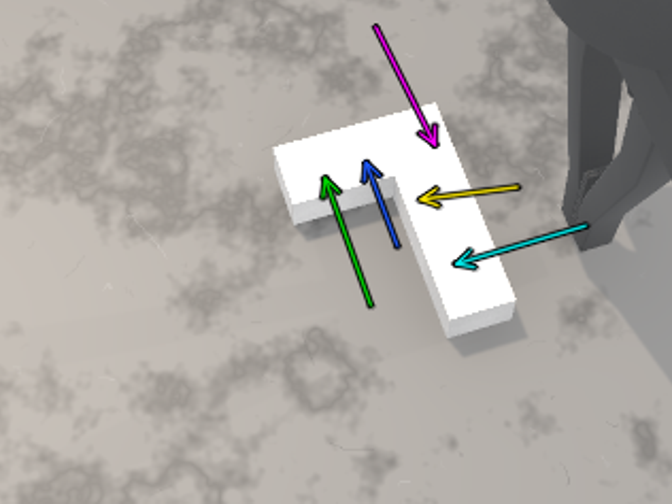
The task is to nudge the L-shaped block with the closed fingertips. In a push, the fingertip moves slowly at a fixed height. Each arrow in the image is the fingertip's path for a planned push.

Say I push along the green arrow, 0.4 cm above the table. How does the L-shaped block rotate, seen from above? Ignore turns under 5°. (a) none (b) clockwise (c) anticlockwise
b
